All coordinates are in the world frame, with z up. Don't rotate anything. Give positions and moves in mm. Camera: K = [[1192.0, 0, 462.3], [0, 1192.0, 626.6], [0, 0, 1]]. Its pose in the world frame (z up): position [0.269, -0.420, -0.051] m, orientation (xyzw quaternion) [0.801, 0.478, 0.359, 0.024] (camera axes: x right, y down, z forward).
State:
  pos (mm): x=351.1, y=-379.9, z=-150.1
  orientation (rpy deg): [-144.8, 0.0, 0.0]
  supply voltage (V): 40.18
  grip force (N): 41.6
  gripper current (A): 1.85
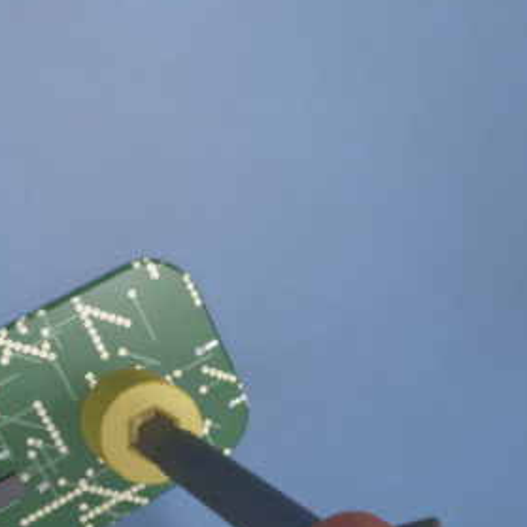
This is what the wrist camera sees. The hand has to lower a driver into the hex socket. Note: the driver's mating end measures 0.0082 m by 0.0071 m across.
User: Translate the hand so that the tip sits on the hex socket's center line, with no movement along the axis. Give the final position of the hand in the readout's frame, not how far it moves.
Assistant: x=351.1, y=-379.8, z=-150.1
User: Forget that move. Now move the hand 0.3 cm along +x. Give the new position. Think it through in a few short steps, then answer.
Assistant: Now at x=351.1, y=-379.9, z=-150.1
Move by x=3.0, y=0.0, z=0.0
x: 351.1 + 3.0 = 354.1
y: -379.9 + 0.0 = -379.9
z: -150.1 + 0.0 = -150.1
=> x=354.1, y=-379.9, z=-150.1
